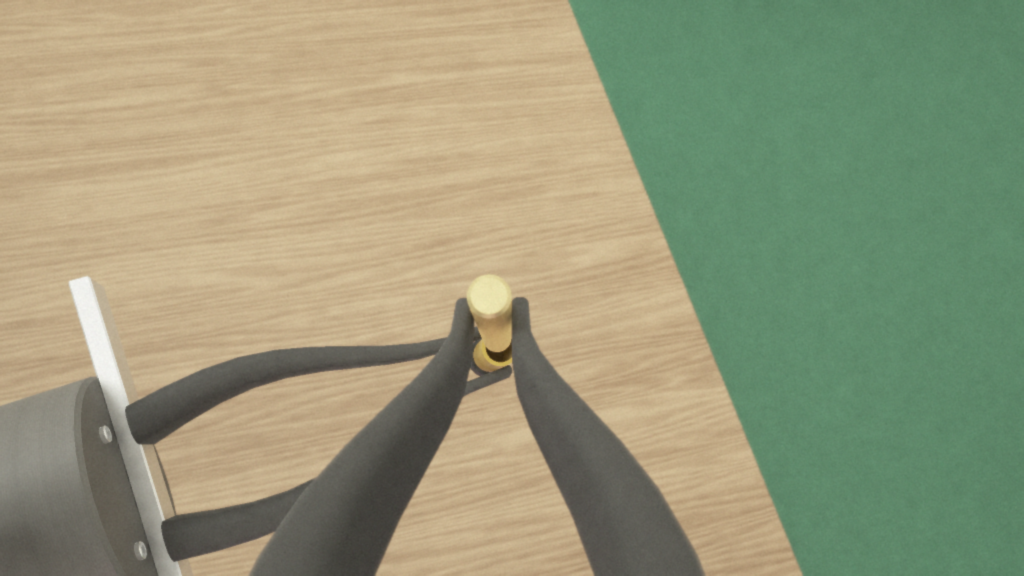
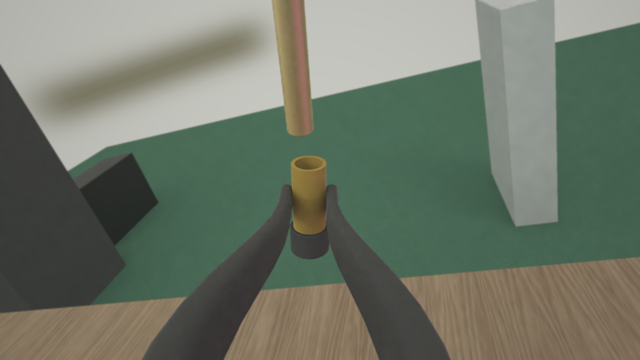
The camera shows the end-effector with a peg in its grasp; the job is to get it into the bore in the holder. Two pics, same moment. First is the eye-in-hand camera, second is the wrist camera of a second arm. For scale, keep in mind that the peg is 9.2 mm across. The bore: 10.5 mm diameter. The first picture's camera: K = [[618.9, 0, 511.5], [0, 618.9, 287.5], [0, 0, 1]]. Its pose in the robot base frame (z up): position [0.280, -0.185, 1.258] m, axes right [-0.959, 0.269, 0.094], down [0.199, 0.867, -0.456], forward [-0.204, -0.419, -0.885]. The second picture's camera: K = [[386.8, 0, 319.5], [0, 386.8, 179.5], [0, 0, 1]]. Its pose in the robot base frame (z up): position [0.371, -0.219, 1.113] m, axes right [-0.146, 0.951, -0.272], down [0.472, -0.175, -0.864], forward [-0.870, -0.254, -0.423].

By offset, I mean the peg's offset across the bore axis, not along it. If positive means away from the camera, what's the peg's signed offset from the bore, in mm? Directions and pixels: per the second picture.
-2.2 mm
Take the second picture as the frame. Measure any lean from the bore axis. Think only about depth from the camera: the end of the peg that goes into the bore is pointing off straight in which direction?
Away from the camera
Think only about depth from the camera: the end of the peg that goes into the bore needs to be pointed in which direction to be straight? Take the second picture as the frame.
Toward the camera
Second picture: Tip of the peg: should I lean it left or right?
Left.
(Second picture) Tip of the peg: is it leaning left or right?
Right.
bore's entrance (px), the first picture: (500, 347)
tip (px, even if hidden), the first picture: (497, 338)
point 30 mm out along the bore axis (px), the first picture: (515, 336)
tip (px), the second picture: (300, 131)
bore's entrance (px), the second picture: (308, 163)
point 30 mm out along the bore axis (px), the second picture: (307, 81)
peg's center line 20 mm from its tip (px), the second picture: (295, 75)
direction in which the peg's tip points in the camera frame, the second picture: [0.05, 0.79, 0.61]
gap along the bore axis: 13.5 mm
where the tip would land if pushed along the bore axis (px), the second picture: (301, 166)
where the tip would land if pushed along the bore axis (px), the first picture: (491, 342)
